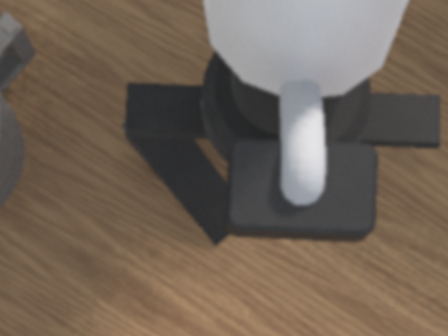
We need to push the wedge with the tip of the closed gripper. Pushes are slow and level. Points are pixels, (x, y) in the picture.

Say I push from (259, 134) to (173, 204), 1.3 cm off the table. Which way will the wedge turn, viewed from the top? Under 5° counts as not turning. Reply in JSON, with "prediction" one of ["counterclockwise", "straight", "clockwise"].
{"prediction": "clockwise"}
